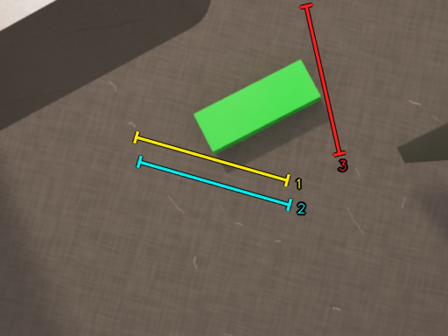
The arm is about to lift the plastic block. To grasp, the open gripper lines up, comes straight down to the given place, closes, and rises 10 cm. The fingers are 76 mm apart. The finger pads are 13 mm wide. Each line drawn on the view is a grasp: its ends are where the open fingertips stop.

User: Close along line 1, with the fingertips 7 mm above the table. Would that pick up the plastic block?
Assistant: No
